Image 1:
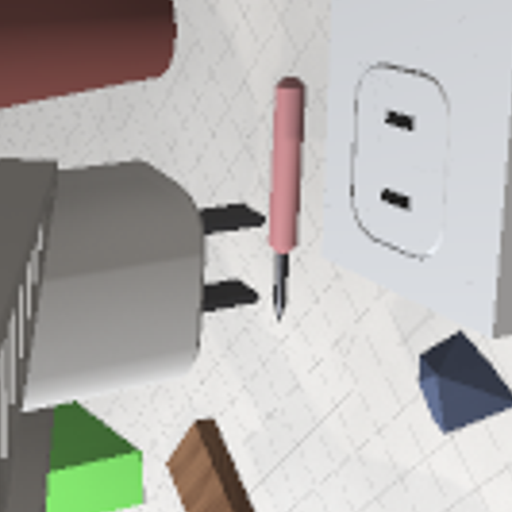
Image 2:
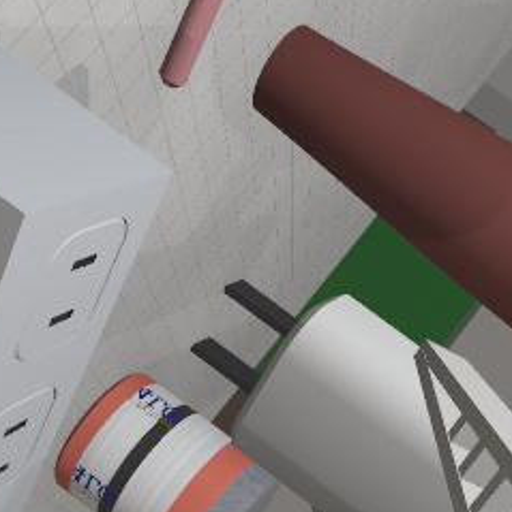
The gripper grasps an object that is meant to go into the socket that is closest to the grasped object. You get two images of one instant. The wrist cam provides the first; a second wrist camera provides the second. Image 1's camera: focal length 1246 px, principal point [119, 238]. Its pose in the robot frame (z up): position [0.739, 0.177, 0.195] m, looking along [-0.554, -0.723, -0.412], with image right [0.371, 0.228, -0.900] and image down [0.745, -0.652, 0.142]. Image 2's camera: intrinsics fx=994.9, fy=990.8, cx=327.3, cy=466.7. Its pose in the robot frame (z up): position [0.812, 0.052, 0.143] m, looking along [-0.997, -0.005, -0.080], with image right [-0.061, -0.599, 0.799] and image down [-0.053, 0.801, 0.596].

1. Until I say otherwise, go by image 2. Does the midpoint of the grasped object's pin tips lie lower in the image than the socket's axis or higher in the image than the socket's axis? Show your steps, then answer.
Tip at [215, 314], socket at [72, 290]
Gap along the axis ≈ 24.8 mm
Pushed straight in, it lands at [104, 232]
Its miss has a component of 65.6 px up in the image
Scale that way ≈ 5.59 px/mm
Offset = 65.6 / 5.59 = 11.7 mm
Final answer: higher
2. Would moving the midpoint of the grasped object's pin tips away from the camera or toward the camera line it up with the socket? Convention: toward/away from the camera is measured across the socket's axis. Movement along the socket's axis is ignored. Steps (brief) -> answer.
Image 2: tip at [215, 314], socket at [72, 290]
Image 1: tip at [252, 252], socket at [397, 160]
Let g be the gap along the axis, d the offset away from image 2's camera, and s the offset downward in image 2
s ≈ -11.7 mm
In image 2 it looks 21.3 mm out along the axis: 0.93 g + 0.37 d + 0.01 s = 21.3
In image 1 it looks 10.9 mm across the axis (down is positive): -0.75 d - 0.66 s = 10.9
Solving: g = 24.7 mm, d = -4.2 mm
Final answer: away
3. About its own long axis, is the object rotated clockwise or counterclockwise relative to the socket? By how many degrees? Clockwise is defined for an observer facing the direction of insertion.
clockwise, 5°
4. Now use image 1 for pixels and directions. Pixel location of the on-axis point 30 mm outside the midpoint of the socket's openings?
[233, 183]
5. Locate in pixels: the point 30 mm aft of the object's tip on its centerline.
[74, 282]
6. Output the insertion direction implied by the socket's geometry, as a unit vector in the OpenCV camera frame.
[0.90, -0.14, 0.41]
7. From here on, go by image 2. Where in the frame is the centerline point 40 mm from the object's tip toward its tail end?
[399, 450]
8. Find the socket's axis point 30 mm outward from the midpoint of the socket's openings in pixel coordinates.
[203, 388]
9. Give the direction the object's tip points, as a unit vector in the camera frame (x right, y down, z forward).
[-0.80, -0.60, 0.08]
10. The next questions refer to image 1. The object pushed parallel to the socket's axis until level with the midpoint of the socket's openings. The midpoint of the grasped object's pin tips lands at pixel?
[383, 229]
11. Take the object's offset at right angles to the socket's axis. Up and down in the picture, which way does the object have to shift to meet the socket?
Up
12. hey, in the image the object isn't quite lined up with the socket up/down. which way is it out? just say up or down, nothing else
down
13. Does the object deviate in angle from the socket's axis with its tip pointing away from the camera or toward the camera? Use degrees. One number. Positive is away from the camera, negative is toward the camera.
0
